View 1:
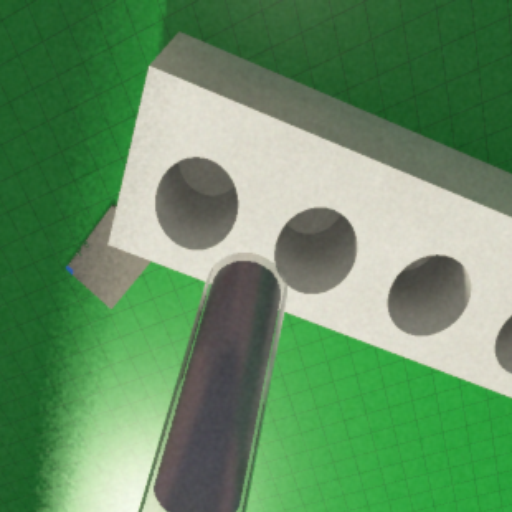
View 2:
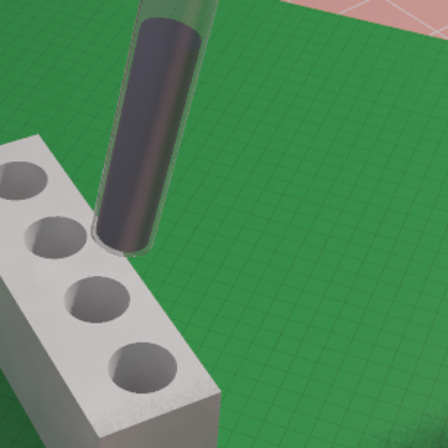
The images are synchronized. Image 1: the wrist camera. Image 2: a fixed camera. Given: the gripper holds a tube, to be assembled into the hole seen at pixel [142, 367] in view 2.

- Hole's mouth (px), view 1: (196, 205)
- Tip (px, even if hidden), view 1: (246, 289)
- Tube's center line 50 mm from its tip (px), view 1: (213, 426)
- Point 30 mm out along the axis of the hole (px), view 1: (185, 240)
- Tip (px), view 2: (121, 239)
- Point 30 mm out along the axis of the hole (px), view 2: (142, 304)
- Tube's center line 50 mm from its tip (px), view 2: (155, 99)
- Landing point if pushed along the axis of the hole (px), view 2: (123, 331)
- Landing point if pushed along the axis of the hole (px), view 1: (253, 234)
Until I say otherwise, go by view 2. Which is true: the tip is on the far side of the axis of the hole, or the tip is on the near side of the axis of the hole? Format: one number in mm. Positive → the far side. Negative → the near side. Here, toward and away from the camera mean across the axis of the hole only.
17.6
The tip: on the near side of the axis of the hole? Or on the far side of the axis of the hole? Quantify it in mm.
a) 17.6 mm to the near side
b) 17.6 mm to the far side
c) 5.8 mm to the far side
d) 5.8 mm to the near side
b
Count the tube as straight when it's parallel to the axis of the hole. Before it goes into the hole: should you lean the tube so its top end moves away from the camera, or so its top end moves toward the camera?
toward
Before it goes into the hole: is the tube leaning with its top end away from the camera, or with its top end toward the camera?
away
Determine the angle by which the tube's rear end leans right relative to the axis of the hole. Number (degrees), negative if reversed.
13
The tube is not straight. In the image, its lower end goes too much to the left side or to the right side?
left
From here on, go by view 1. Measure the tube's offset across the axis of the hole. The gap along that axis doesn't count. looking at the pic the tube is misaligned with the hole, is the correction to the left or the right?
to the left
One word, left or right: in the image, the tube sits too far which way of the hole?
right
